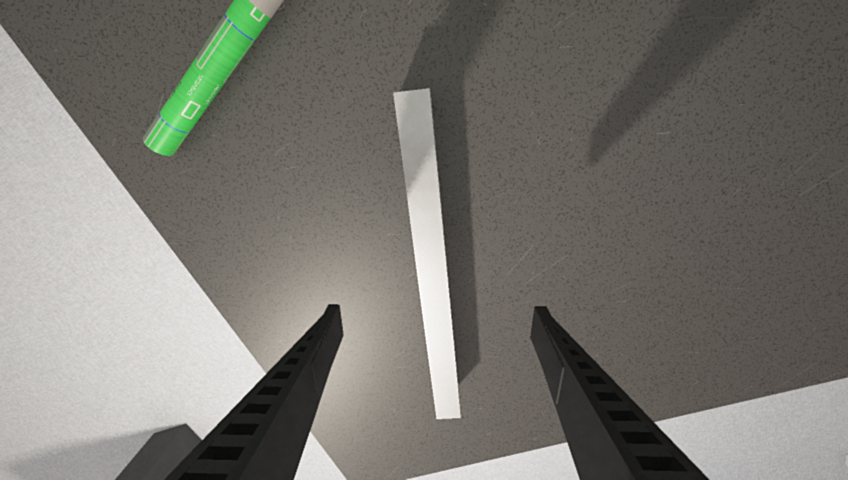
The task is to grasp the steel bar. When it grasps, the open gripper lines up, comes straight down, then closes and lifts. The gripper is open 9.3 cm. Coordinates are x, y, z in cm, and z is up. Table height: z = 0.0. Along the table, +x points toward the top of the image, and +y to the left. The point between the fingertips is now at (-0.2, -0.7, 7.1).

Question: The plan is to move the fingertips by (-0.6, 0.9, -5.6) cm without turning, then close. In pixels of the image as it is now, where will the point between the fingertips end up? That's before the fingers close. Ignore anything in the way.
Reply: (422, 275)

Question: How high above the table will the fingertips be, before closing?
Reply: 1.5 cm

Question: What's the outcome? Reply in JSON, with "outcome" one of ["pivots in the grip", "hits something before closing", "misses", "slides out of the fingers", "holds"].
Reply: {"outcome": "holds"}

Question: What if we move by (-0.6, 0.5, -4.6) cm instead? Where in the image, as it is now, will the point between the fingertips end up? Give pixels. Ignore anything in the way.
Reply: (428, 283)

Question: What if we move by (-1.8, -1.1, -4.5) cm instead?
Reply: (453, 301)

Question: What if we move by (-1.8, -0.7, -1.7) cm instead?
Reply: (447, 329)

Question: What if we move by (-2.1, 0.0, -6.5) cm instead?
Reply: (435, 288)

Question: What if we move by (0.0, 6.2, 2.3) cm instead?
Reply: (291, 351)

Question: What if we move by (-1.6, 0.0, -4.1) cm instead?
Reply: (435, 301)

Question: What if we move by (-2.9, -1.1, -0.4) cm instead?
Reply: (456, 361)
